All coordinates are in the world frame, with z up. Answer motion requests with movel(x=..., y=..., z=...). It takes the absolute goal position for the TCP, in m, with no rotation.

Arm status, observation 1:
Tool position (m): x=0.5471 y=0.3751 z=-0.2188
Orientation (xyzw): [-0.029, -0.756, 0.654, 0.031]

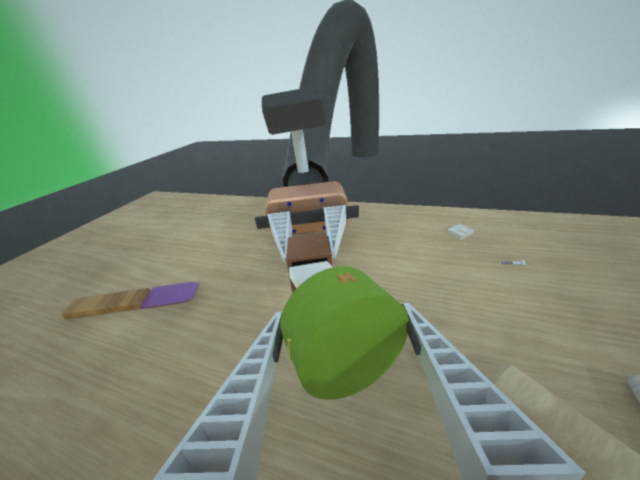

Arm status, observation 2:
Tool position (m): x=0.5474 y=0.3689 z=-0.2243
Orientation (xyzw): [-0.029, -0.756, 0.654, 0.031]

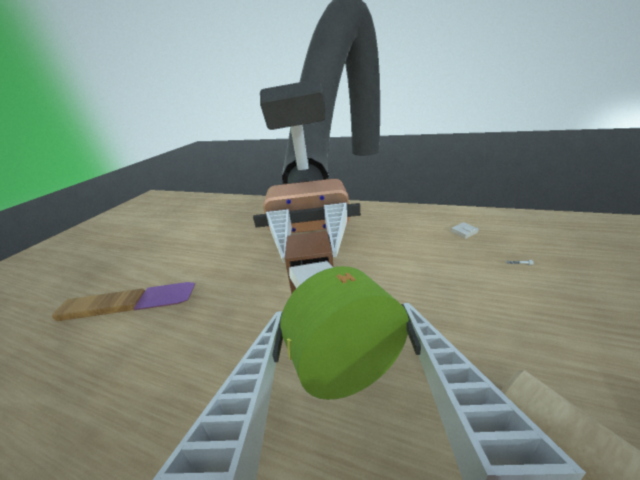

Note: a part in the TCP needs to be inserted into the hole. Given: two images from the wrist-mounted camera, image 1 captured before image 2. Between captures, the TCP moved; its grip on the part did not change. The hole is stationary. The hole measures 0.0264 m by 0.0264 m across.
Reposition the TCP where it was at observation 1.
movel(x=0.5471, y=0.3751, z=-0.2188)
